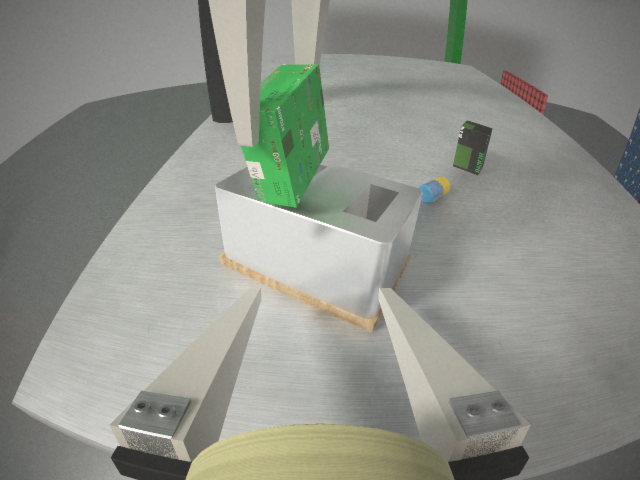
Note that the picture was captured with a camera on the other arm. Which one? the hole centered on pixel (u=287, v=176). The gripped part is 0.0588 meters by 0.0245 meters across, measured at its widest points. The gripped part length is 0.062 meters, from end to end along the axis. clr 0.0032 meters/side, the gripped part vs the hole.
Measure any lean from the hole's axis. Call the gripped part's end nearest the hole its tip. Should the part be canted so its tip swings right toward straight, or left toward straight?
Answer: Left
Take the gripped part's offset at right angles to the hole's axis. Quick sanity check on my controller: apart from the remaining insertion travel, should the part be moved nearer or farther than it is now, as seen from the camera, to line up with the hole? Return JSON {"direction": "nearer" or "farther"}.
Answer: {"direction": "farther"}
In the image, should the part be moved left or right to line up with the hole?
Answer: Left
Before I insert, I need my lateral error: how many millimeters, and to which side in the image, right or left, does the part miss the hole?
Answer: 6 mm, right
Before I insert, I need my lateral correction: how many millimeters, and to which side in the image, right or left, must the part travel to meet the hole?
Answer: 6 mm, left
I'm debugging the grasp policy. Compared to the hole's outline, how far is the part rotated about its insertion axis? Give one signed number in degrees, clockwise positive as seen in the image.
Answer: -9°
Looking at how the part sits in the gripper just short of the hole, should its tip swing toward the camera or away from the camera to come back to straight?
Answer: Its tip should swing 14° toward the camera.
